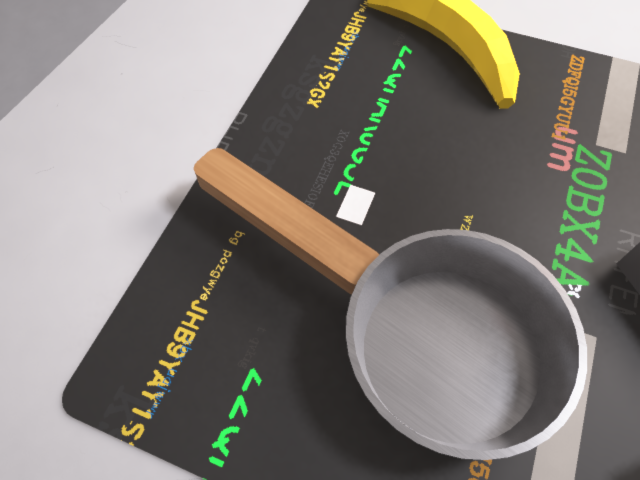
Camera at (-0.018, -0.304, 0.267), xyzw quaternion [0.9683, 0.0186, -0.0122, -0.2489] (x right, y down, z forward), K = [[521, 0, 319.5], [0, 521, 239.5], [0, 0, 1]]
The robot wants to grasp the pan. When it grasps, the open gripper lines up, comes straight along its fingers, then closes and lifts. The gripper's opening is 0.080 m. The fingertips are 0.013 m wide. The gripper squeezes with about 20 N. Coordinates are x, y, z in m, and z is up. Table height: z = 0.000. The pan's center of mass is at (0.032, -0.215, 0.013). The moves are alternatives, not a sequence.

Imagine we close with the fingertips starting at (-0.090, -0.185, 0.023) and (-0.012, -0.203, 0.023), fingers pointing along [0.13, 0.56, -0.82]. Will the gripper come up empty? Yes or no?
Yes

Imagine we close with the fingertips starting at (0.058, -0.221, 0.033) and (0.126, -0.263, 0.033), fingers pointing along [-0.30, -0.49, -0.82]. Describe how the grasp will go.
It swings in the fingers, since they grip too far from its center of mass.

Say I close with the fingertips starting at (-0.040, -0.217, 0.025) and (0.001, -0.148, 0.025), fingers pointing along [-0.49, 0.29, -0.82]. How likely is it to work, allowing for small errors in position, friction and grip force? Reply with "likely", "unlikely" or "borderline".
likely

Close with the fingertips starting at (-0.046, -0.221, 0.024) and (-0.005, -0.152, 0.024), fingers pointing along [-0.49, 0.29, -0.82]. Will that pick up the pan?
Yes.

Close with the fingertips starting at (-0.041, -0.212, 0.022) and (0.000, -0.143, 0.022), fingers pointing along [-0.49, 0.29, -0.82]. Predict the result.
It's held firmly, and lifts cleanly.
